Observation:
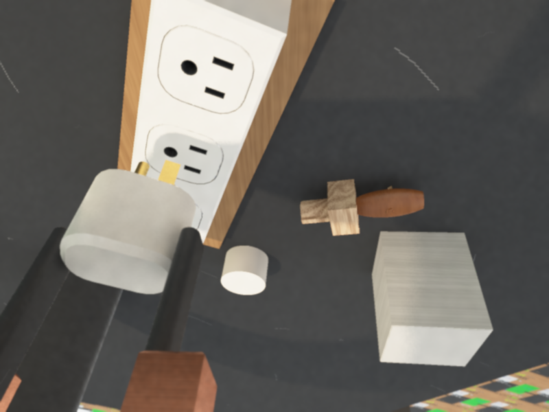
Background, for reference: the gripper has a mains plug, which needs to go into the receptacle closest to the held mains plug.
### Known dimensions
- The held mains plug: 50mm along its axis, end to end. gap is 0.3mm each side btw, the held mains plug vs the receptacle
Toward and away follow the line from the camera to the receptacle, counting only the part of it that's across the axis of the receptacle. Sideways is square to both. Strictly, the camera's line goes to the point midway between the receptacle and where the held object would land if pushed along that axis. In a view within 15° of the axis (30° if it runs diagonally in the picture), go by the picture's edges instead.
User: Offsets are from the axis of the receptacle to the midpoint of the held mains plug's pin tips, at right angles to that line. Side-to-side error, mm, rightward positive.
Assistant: -8.0 mm

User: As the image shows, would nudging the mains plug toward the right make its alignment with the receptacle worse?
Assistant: No
